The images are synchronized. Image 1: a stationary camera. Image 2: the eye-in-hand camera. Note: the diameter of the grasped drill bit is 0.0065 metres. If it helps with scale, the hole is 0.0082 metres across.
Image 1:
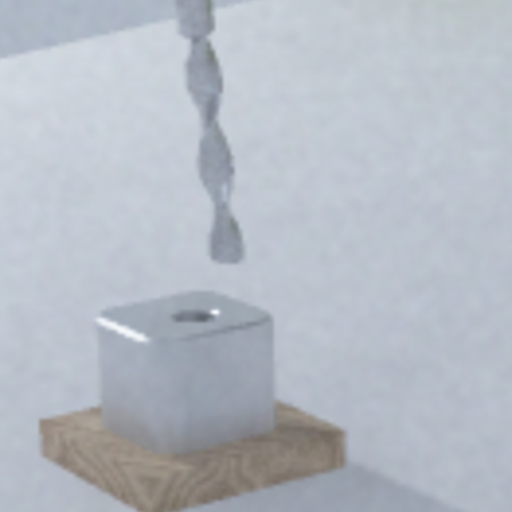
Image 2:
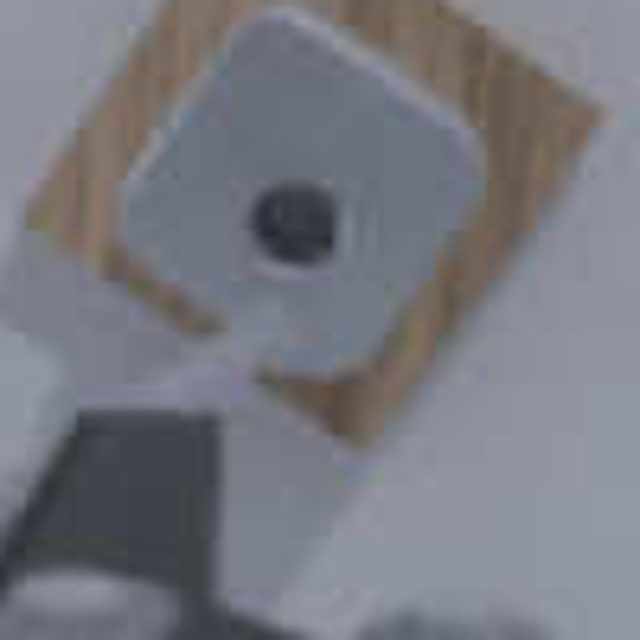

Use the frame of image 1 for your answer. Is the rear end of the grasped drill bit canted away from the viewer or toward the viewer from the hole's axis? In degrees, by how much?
9 deg toward
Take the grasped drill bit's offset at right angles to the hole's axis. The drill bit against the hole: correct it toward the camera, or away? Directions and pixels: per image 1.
away
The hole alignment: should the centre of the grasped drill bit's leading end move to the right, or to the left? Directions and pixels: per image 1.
left
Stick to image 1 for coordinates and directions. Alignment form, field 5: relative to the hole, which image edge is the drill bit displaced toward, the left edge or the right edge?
Right edge
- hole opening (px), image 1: [195, 315]
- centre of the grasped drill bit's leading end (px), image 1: [227, 260]
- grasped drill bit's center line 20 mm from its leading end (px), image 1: [214, 157]
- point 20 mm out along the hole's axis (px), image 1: [189, 210]
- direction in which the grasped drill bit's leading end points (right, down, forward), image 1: [0.15, 0.88, 0.46]
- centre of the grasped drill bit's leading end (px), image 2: [276, 333]
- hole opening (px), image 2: [295, 226]
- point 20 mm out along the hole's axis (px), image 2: [283, 262]
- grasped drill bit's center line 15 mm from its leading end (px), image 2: [233, 367]
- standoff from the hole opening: 11.4 mm
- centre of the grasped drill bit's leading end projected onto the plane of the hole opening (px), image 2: [282, 309]
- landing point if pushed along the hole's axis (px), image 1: [230, 320]
